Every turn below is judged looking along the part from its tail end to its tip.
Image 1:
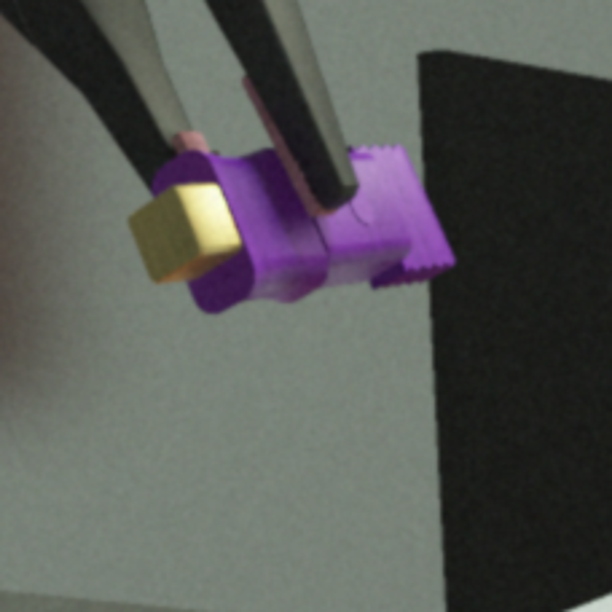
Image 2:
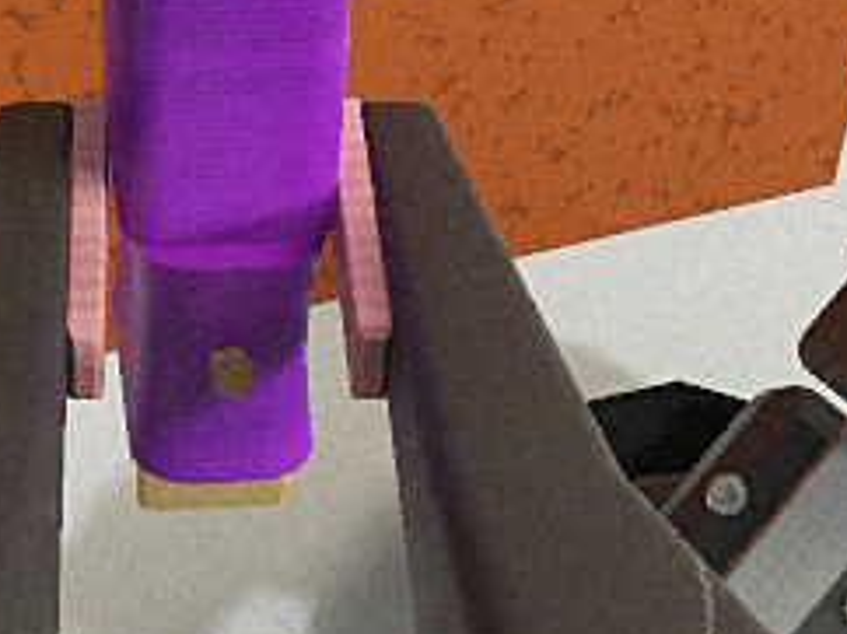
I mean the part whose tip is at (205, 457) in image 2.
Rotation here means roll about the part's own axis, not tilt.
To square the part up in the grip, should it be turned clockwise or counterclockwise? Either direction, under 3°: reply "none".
clockwise
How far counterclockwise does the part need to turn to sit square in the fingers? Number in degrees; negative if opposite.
-5
